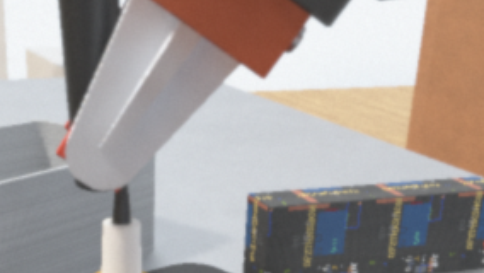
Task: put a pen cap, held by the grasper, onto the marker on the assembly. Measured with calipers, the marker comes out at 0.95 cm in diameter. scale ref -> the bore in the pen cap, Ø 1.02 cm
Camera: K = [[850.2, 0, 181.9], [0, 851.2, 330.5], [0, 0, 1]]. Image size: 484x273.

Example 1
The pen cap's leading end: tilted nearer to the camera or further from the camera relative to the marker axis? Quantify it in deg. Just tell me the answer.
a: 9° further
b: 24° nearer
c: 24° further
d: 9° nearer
a

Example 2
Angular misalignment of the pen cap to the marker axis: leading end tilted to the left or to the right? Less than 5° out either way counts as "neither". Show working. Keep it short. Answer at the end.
Leading end at (102, 181)
30 mm back along its center line: (92, 43)
If it were straight, that would be at (100, 39)
The difference has a component of 8.5 px to the left
At about 4.88 px/mm, that's 8.5 / 4.88 = 1.7 mm
Its tail end leans asin(1.7 / 30) = 3° that way, so its leading end points to the right
=> neither
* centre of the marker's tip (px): (121, 184)
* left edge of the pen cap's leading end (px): (74, 182)
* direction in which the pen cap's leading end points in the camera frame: [0.02, 0.83, 0.55]
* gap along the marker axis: 1.0 mm
